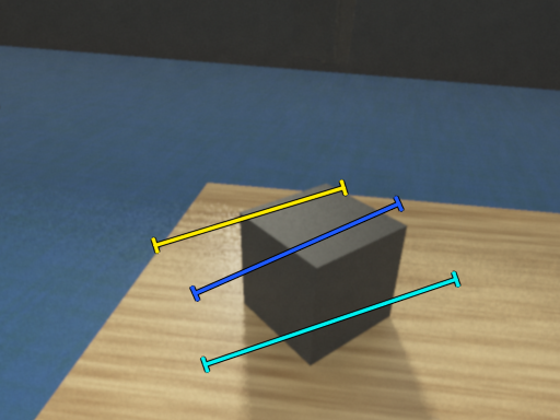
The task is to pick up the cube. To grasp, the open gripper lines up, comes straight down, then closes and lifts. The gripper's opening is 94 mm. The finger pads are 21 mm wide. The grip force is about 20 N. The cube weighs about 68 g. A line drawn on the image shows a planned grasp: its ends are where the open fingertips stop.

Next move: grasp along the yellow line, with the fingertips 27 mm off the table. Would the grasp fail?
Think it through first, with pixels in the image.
Open fingertips: (155, 245) and (343, 187)
Way in: clear.
Between the pads: nothing. They close 7 mm to the side of it.
Answer: Yes.
